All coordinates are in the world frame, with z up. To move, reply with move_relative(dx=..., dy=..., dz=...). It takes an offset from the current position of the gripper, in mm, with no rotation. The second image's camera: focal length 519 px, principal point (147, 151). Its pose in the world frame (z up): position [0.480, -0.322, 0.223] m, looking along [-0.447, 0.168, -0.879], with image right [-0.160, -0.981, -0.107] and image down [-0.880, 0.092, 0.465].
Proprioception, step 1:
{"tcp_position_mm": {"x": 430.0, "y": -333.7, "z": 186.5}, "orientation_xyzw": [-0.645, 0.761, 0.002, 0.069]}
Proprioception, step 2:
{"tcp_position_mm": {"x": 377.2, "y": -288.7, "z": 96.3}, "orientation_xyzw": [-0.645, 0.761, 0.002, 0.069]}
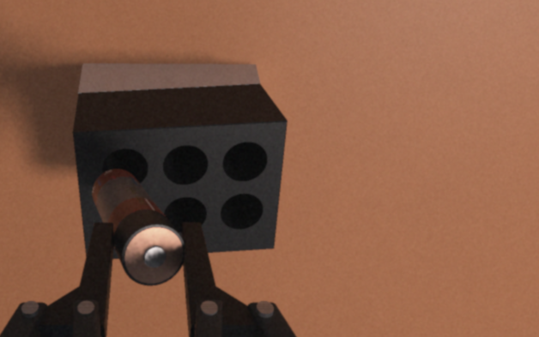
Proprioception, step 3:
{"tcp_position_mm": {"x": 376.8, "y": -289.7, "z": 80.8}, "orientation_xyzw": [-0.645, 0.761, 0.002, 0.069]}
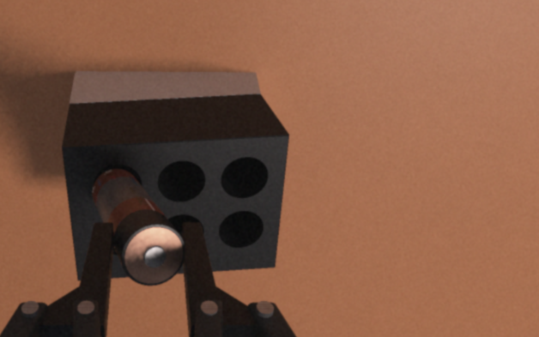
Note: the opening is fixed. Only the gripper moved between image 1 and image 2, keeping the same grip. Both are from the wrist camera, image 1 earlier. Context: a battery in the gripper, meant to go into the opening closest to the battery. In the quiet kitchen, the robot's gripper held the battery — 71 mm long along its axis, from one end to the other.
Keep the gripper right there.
move_relative(dx=0.0, dy=0.0, dz=0.0)

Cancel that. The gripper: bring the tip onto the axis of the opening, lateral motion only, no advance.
move_relative(dx=0.6, dy=-1.1, dz=-0.2)
